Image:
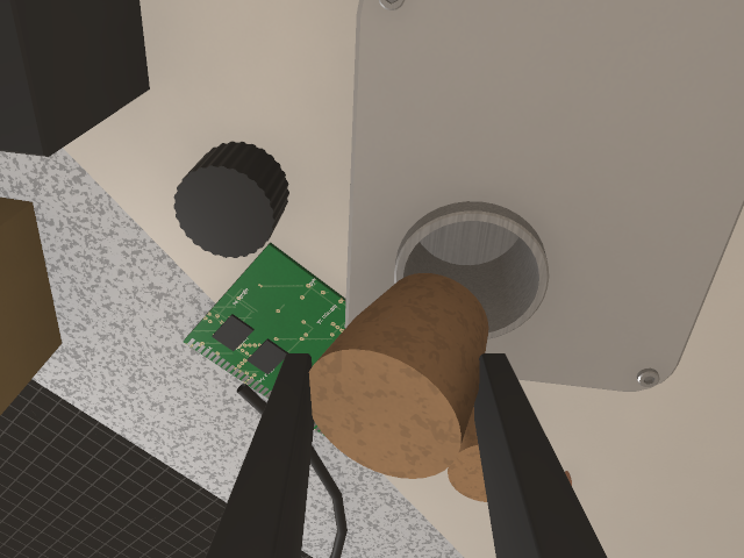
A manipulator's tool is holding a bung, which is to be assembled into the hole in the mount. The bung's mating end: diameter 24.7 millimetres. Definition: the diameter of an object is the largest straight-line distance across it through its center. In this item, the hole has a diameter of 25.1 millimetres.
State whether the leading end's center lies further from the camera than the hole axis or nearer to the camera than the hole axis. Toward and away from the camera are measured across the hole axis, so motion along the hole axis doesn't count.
further
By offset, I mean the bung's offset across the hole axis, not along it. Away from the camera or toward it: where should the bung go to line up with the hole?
Toward it
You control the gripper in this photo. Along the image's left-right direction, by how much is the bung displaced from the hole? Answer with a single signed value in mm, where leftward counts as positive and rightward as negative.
+6.5 mm
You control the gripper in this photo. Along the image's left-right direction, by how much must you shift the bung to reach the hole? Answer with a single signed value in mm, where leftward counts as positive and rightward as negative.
-6.5 mm
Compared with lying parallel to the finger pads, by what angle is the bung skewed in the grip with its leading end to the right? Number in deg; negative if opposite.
23
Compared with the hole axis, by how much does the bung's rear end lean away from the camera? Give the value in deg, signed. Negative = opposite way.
1
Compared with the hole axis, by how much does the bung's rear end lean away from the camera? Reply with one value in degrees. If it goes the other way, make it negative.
1
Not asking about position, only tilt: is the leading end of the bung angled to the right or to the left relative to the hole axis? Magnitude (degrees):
right, 17°
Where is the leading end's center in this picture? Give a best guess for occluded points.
(435, 319)
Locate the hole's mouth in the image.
(470, 281)
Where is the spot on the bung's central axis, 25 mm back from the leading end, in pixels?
(384, 409)
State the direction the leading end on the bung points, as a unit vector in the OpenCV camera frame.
[0.39, -0.51, 0.76]
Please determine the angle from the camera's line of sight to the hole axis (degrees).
32°
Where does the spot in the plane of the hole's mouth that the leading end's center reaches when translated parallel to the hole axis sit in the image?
(435, 307)
